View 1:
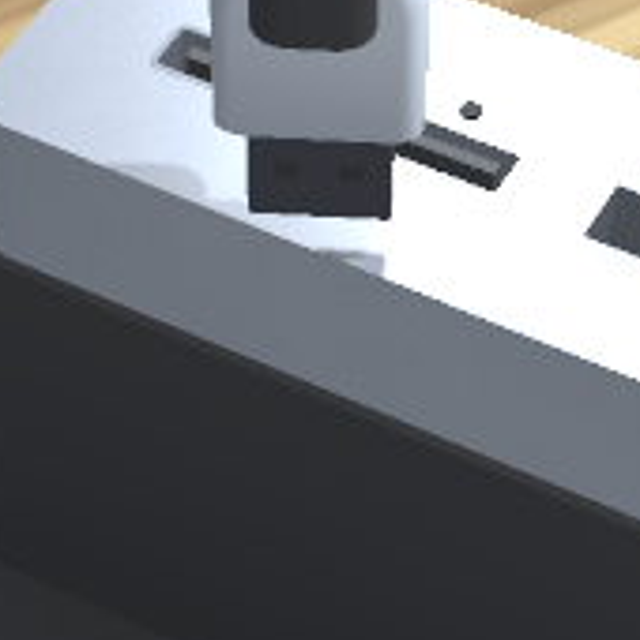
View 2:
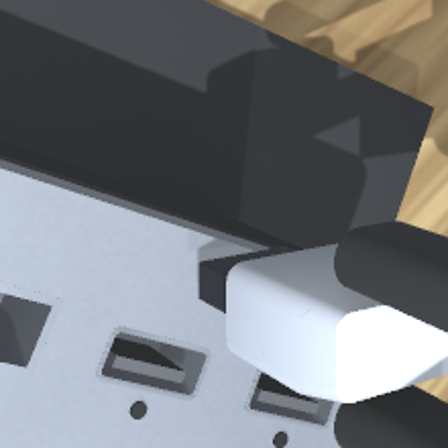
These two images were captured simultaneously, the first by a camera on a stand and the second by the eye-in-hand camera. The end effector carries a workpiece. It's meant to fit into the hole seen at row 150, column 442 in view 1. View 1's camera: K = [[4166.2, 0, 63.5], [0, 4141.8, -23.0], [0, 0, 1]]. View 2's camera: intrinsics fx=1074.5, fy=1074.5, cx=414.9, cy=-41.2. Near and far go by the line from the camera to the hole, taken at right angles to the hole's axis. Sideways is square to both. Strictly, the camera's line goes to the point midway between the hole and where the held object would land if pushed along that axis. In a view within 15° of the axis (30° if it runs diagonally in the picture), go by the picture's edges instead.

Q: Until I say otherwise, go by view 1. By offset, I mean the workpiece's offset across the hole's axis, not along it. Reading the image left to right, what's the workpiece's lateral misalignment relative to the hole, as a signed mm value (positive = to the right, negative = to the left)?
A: -10.2 mm
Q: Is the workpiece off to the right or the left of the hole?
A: It's off to the left.
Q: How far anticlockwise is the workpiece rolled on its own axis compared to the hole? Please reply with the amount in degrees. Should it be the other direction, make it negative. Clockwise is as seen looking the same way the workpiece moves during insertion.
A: 24.2
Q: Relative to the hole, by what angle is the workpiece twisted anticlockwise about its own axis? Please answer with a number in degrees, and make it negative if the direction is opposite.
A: 24.2
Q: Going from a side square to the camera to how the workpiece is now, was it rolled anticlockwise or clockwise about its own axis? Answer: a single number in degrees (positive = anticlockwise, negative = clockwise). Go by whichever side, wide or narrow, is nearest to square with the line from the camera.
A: -4.3
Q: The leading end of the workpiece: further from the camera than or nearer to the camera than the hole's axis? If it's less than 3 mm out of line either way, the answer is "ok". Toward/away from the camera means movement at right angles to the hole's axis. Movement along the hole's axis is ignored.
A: nearer
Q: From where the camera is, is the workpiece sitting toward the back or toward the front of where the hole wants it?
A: front
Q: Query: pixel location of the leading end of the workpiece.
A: [321, 199]
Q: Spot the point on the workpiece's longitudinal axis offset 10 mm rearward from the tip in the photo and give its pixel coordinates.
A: [320, 116]
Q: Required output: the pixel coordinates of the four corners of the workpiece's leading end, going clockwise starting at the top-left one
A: [252, 176], [394, 183], [390, 222], [247, 214]
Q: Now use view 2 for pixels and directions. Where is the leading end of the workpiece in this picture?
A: [242, 271]
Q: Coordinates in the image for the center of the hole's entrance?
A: [155, 364]
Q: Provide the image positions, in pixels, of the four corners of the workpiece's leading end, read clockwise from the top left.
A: [197, 261], [285, 245], [286, 281], [197, 299]
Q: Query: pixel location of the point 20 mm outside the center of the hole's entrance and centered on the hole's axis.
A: [232, 422]
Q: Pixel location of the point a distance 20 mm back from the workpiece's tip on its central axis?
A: [331, 313]
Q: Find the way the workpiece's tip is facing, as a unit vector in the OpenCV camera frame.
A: [-0.60, 0.01, 0.80]
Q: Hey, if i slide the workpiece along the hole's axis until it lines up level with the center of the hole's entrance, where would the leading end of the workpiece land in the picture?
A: [229, 265]
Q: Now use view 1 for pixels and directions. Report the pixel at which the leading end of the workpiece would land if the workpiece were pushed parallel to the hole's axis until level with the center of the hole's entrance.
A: [320, 227]
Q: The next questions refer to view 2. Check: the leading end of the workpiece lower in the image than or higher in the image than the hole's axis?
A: higher
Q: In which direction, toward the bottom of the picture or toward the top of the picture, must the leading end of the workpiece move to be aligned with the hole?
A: down
